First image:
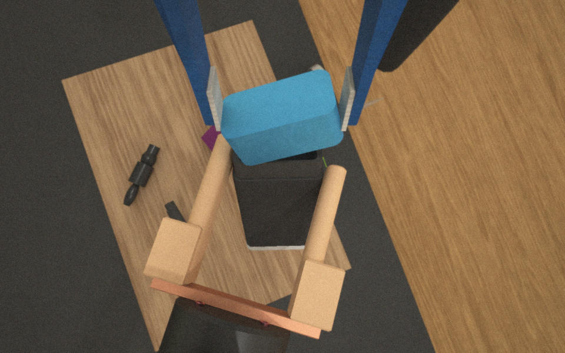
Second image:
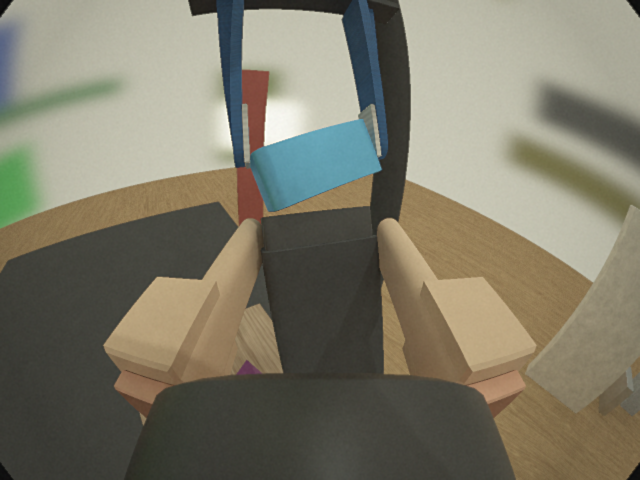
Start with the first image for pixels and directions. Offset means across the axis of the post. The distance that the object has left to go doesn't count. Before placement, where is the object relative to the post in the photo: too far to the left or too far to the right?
It's too far to the right.
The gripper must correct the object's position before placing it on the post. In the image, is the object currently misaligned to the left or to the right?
To the right
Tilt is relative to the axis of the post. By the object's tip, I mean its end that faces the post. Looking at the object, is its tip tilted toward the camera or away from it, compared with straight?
away
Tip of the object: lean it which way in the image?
Left
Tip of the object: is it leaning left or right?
Right.
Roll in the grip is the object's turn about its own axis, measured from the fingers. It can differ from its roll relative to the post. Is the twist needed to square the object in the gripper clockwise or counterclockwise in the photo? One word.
clockwise
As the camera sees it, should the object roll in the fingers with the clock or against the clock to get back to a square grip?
with the clock
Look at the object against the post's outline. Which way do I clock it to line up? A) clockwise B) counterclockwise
A
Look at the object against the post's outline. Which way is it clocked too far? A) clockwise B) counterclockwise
B
